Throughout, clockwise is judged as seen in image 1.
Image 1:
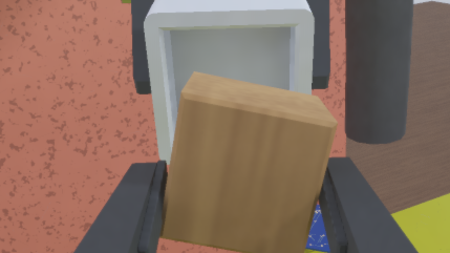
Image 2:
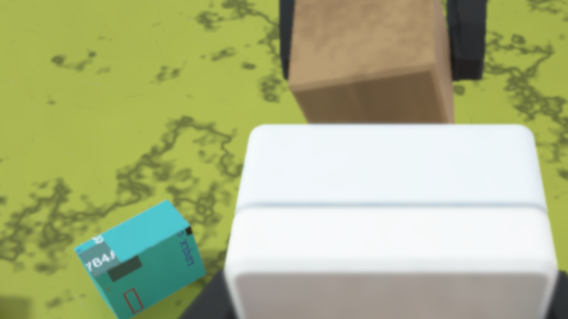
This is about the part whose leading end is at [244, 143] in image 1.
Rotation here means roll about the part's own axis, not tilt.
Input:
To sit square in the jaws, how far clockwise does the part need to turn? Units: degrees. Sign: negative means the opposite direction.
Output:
-13
